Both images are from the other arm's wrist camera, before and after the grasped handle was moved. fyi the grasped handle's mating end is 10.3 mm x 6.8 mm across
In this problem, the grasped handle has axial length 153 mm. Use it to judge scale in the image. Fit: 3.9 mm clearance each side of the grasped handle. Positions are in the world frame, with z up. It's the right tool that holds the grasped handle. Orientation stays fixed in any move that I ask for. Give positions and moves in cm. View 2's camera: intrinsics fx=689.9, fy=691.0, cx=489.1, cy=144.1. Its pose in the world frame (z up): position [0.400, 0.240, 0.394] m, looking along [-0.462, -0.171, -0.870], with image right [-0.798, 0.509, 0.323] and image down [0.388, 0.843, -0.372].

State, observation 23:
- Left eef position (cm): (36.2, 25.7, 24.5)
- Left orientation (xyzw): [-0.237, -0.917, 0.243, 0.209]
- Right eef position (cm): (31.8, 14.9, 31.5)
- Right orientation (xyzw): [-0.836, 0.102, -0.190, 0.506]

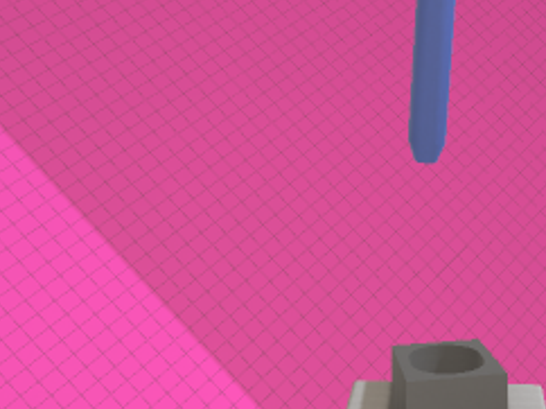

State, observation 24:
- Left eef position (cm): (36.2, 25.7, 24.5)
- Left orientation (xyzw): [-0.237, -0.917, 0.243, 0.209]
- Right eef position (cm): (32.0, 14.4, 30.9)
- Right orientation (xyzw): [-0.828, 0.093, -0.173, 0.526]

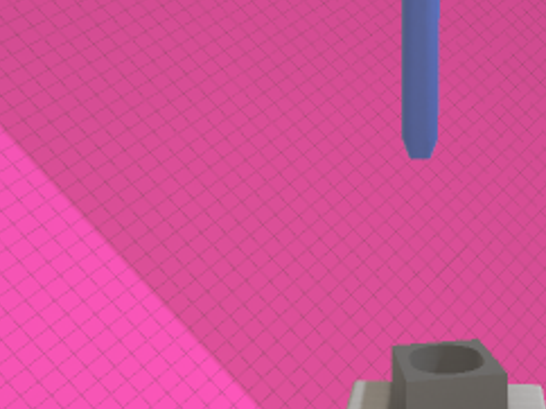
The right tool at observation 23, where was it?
(31.8, 14.9, 31.5)
